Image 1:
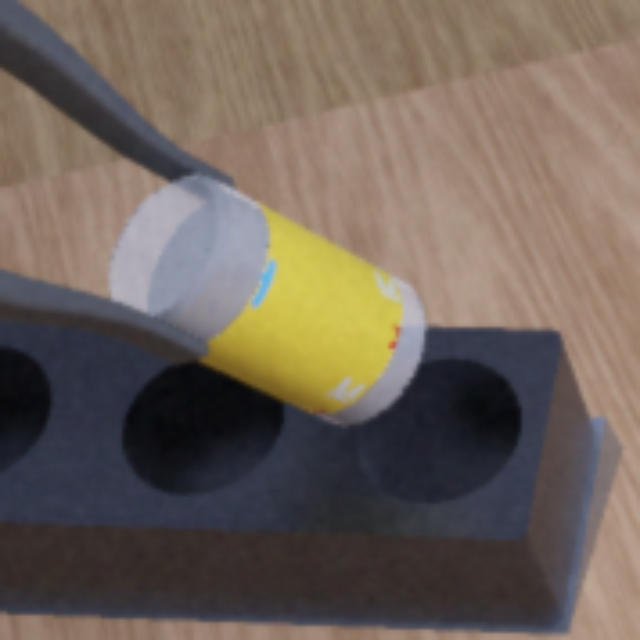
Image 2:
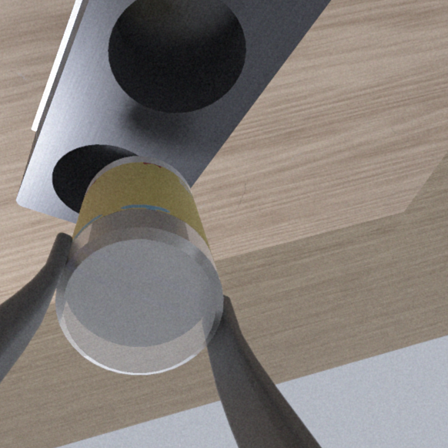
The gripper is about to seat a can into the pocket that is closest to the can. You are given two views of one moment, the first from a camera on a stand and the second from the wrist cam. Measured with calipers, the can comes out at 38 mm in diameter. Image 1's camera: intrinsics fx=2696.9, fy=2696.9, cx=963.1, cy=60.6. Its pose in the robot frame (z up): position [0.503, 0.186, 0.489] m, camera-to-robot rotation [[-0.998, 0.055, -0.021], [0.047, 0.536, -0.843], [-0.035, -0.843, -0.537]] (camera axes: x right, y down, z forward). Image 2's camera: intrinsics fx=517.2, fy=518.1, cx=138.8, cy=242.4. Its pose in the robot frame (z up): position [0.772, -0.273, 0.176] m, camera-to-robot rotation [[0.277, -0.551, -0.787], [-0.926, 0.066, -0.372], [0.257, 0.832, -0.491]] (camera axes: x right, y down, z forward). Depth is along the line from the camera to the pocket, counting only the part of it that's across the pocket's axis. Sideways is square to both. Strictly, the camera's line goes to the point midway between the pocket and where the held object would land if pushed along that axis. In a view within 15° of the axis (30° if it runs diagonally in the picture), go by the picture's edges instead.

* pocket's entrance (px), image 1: [439, 429]
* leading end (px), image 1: [371, 354]
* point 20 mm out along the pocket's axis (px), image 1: [422, 388]
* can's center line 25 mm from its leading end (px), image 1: [299, 317]
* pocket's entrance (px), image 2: [105, 185]
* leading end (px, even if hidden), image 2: [138, 208]
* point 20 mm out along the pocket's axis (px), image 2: [99, 225]
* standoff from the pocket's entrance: 20 mm
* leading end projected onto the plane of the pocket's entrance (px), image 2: [142, 169]
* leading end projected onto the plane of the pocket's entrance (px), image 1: [390, 395]
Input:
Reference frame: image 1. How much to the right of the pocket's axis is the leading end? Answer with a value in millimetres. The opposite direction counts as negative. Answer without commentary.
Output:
-8
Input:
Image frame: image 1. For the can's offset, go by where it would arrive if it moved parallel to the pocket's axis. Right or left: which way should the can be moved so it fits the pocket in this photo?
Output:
right
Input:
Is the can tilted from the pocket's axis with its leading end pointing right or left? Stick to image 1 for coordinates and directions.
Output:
right
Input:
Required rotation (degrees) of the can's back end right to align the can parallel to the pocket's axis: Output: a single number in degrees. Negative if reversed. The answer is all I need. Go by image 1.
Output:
+28
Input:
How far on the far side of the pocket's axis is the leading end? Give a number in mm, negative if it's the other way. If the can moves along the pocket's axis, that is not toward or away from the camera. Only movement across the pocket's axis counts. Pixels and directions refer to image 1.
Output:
+15
